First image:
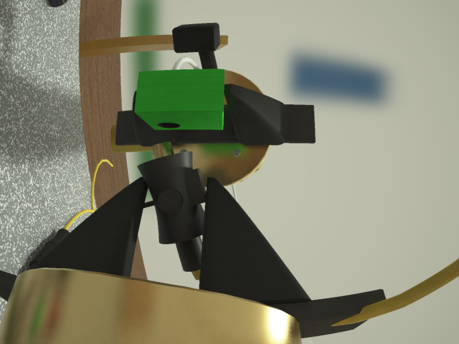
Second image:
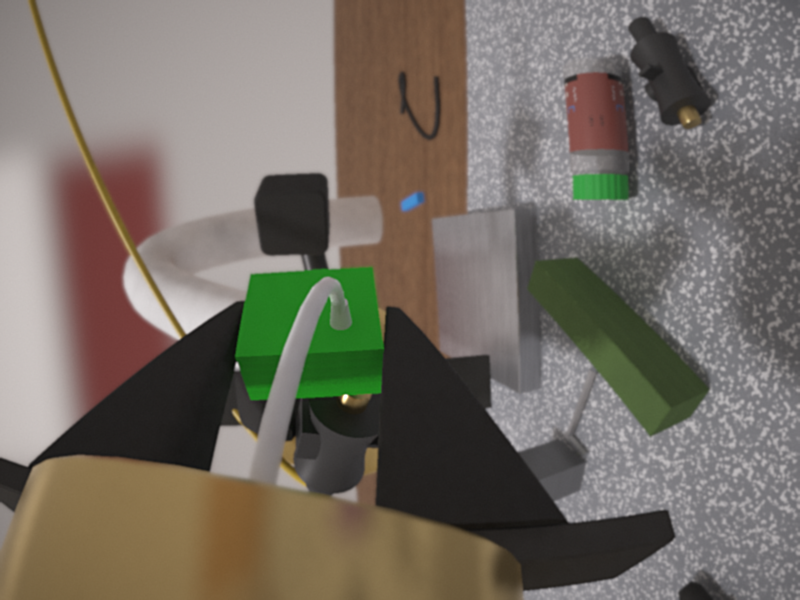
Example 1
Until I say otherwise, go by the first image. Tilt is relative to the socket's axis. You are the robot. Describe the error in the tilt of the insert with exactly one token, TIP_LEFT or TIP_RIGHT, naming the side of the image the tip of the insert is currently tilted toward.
TIP_LEFT
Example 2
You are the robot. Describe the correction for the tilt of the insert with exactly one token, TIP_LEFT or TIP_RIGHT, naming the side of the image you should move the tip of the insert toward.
TIP_RIGHT
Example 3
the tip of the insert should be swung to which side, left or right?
right
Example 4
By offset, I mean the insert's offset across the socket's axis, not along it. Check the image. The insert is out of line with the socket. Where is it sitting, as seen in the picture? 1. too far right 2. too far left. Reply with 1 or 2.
2
